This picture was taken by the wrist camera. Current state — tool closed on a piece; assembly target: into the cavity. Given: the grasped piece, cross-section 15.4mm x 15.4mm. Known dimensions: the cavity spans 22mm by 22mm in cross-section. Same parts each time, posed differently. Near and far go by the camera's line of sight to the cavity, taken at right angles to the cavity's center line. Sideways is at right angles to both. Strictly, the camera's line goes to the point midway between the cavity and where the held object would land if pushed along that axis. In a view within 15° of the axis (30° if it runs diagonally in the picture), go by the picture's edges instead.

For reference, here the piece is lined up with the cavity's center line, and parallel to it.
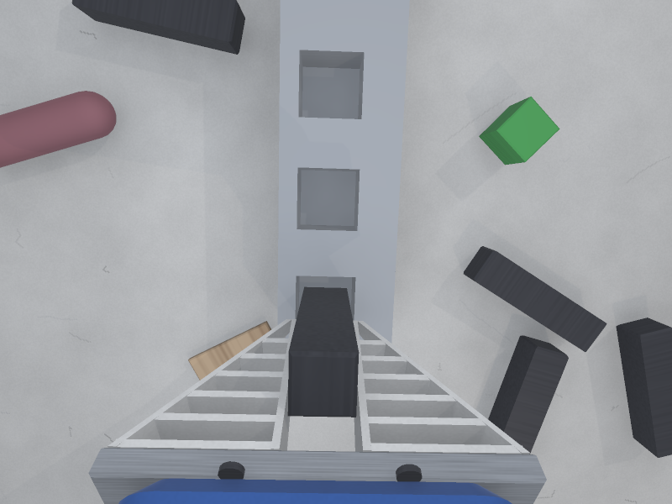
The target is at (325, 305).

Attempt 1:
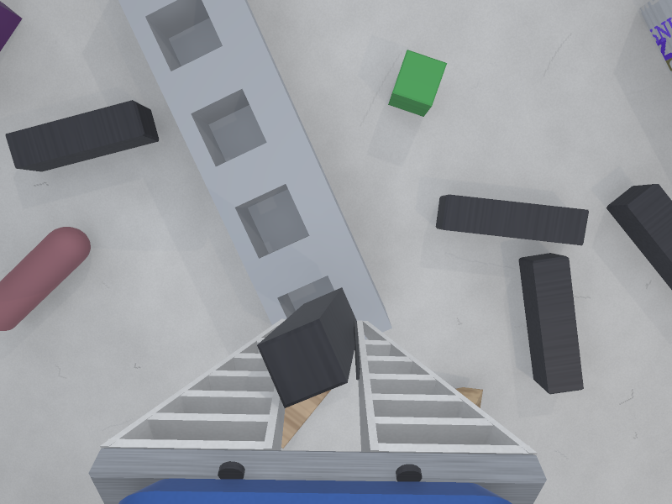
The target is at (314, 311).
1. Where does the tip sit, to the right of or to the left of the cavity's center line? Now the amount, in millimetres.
right, 8 mm
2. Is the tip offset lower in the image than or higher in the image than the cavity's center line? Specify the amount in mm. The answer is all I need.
higher, 2 mm
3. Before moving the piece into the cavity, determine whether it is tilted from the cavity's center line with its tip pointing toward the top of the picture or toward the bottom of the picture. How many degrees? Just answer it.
down, 4°
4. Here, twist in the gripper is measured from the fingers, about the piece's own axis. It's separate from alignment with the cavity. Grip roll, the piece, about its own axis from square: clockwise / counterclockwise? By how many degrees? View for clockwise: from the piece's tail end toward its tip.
counterclockwise, 25°
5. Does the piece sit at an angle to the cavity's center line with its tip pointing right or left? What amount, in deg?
right, 4°
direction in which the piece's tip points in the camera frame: [0.10, -0.03, 0.99]

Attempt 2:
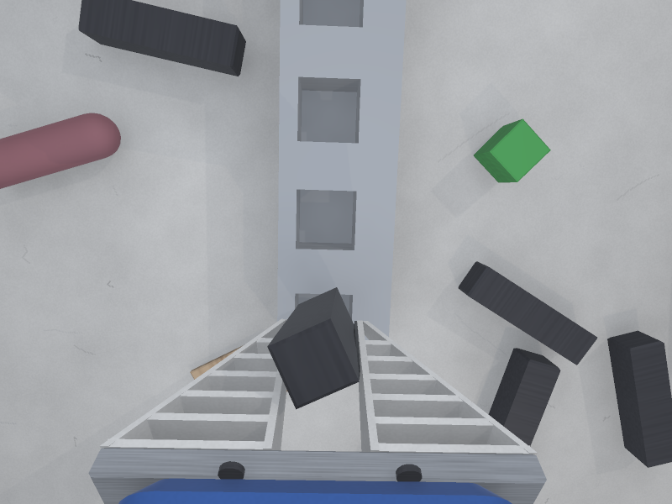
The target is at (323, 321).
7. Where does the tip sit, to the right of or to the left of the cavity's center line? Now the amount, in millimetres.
right, 1 mm
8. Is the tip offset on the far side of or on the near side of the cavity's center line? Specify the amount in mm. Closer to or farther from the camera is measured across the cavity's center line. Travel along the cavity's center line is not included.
near side, 5 mm
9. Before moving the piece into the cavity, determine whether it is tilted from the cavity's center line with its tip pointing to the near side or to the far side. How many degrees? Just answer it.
far side, 7°
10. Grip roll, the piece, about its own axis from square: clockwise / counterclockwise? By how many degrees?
counterclockwise, 26°
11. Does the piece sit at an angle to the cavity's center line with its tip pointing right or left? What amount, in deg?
right, 3°
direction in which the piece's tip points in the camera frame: [0.03, -0.03, 1.00]

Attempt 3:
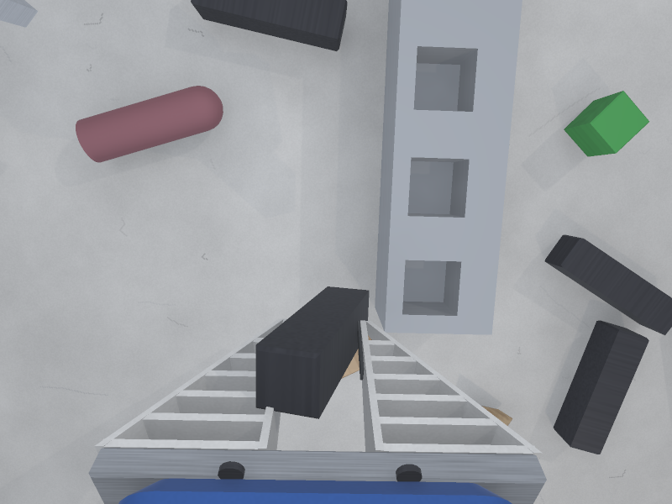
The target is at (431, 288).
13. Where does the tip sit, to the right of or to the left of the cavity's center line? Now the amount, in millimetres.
left, 31 mm
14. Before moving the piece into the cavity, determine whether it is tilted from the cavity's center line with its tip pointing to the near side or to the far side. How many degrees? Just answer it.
far side, 8°
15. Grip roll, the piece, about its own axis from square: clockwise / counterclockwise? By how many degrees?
0°
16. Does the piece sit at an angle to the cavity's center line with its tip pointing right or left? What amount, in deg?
right, 14°
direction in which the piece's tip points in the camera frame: [0.26, -0.15, 0.96]

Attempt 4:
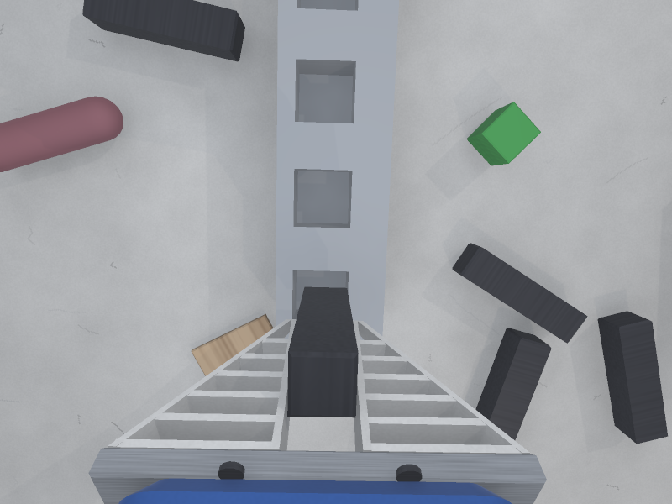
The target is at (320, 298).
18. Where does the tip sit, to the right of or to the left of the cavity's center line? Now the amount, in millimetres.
right, 2 mm
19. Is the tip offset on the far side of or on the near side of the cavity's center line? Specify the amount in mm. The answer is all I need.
0 mm
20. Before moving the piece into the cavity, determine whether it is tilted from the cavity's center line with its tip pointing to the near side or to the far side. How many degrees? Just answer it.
0°
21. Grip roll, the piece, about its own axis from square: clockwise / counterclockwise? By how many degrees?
0°
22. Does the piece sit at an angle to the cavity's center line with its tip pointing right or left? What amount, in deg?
0°
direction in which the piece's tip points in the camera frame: [-0.02, -0.16, 0.99]

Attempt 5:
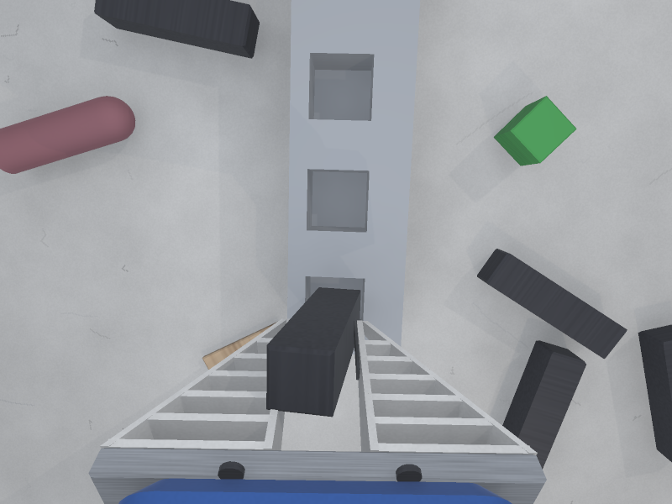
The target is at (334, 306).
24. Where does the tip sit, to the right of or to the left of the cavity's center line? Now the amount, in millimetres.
right, 2 mm
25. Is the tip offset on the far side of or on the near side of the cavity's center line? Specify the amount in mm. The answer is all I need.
0 mm
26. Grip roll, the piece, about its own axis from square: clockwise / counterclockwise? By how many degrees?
0°
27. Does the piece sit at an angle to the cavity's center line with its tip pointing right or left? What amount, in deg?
right, 7°
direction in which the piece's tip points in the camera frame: [0.16, -0.13, 0.98]
